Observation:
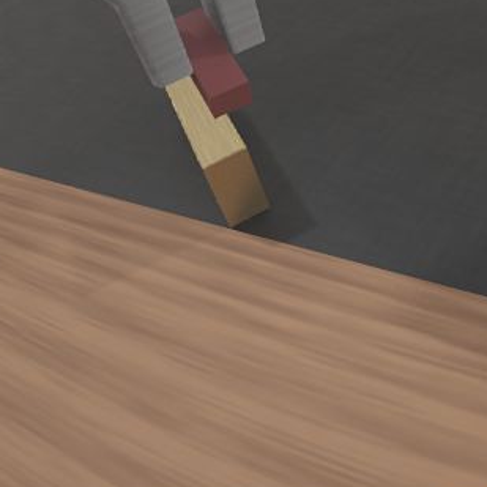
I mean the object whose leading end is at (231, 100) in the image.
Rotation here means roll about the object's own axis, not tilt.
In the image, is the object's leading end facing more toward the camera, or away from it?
toward
